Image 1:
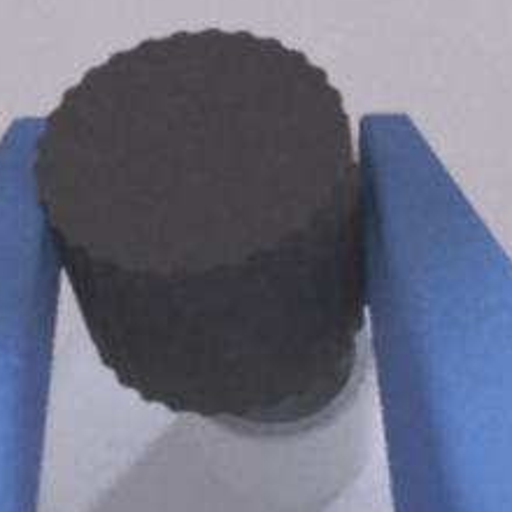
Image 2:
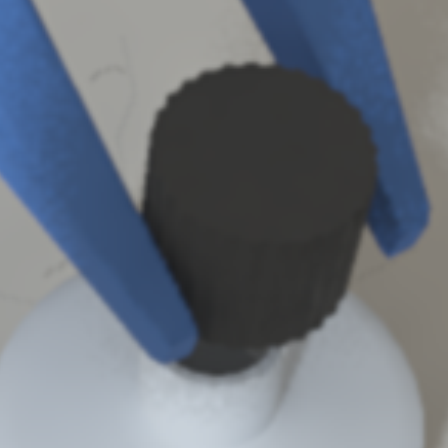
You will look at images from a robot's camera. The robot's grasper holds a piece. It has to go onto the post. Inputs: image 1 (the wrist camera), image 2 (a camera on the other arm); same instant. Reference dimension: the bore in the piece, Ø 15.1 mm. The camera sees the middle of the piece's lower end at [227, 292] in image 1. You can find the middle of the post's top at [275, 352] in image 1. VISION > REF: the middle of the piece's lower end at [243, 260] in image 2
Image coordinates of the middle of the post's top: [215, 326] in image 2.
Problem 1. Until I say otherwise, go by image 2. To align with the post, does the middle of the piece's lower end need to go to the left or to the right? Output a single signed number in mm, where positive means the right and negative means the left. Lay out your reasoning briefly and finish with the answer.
Leading end at [243, 260], post at [215, 326]
Gap along the axis ≈ 8.7 mm
Pushed straight on, it lands at [238, 316]
Its miss has a component of 21.7 px to the right
Scale that way ≈ 10.35 px/mm
Offset = 21.7 / 10.35 = 2.1 mm
So: -2.1
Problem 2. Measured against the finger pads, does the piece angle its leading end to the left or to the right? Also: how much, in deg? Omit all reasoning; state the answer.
Left, 9 deg
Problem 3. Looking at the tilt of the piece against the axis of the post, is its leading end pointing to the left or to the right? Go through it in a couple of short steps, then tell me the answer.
Leading end at [243, 260]
10 mm back along its center line: [256, 193]
If it were straight, that would be at [251, 190]
The difference has a component of 6.1 px to the right
At about 11.22 px/mm, that's 6.1 / 11.22 = 0.5 mm
Its back end leans asin(0.5 / 10) = 3° that way, so its leading end points to the left
So: Left
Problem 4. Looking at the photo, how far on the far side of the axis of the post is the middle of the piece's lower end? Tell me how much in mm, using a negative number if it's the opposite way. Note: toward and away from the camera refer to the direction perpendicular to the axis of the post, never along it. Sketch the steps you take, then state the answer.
Image 2: leading end at [243, 260], post at [215, 326]
Image 1: leading end at [227, 292], post at [275, 352]
Let g be the gap along the axis, d the offset away from image 2's camera, and s the offset to the right in image 2
s ≈ 2.1 mm
In image 2 it looks 6.3 mm out along the axis: 0.6 g + 0.8 d - 0.01 s = 6.3
In image 1 it looks 4.7 mm out along the axis: 0.51 g - 0.66 d + 0.55 s = 4.7
Solving: g = 8.7 mm, d = 1.4 mm
So: 1.4
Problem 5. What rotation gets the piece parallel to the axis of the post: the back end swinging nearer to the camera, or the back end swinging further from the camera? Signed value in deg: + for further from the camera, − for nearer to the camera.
2
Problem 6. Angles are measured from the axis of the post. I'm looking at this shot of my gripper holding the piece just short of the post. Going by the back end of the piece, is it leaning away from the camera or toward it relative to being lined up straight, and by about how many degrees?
Toward the camera, 2°
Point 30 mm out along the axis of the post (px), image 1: [227, 96]
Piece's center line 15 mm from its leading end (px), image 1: [192, 154]
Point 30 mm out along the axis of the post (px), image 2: [233, 112]
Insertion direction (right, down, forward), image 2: [-0.09, 0.56, 0.83]
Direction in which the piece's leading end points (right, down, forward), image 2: [-0.15, 0.52, 0.84]
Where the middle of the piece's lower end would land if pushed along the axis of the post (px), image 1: [241, 355]
